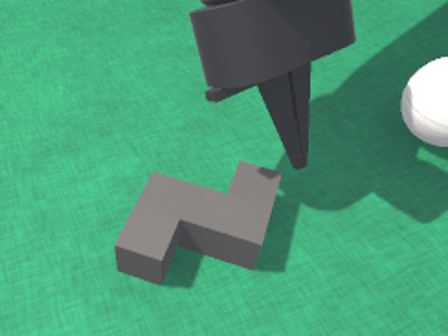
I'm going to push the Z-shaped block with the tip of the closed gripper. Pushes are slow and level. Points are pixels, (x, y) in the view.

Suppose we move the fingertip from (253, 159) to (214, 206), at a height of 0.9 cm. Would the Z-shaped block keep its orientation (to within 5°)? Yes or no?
Yes
